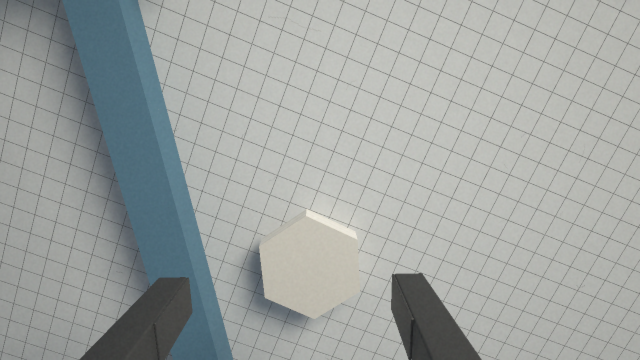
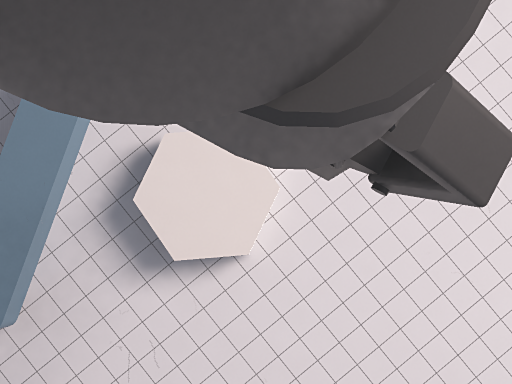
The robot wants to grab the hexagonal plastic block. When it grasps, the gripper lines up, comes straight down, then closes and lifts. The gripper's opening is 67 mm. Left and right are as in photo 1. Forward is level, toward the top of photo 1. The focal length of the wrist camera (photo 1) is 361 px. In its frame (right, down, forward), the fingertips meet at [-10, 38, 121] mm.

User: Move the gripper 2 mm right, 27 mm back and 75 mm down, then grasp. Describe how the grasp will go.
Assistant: It's held firmly, and lifts cleanly.

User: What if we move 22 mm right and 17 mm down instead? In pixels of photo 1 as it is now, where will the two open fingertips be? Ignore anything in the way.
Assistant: [262, 271] and [439, 268]

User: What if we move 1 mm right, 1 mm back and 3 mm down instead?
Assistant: [197, 294] and [393, 291]

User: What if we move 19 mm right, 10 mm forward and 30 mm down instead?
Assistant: [261, 234] and [424, 232]
